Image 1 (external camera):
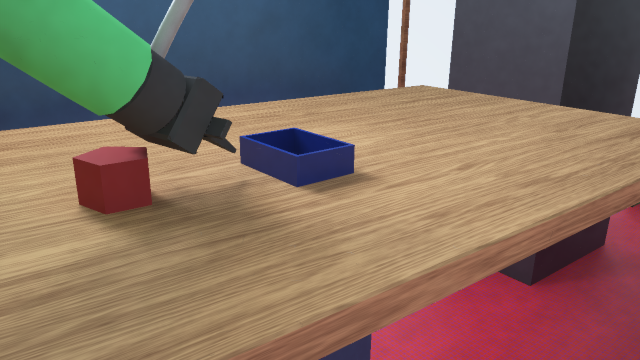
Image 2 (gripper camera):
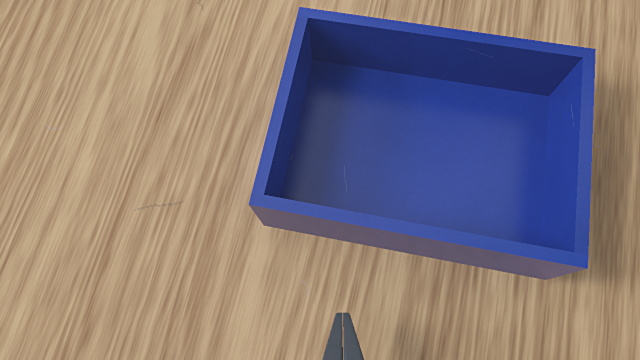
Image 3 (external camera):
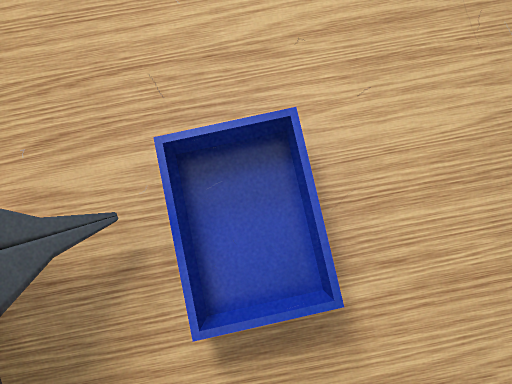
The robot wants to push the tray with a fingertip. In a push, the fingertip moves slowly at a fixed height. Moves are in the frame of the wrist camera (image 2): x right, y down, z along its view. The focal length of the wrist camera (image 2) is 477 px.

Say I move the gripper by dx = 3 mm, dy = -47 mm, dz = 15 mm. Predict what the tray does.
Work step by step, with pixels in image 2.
The push goes from (342, 316) to (348, 162).
In image 2, it goes mostly up.
The center of mass is at (419, 146). Projected to the push's height, it's at (425, 130).
The push's line passes left of the center of mass.
Pushing up, left of the center of mass, turns it clockwise.
Answer: It slides, and turns clockwise by about 15° (seen from above).
